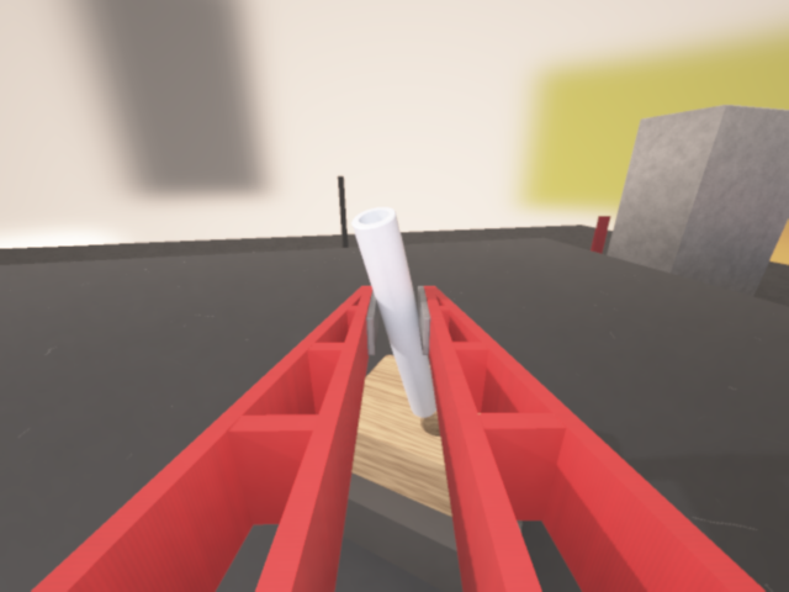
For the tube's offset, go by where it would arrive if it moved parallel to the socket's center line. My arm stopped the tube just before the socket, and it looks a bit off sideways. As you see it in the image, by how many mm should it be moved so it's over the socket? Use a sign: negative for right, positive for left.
-7.1 mm
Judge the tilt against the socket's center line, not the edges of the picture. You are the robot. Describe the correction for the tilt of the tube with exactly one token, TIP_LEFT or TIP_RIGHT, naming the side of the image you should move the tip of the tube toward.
TIP_LEFT
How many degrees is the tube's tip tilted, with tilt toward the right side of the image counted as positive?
9.2°
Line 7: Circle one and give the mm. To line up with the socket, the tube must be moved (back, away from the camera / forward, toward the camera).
Back, away from the camera, 2.6 mm
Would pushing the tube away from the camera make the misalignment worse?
No
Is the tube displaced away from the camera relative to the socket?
No
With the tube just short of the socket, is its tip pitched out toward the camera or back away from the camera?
Back away from the camera
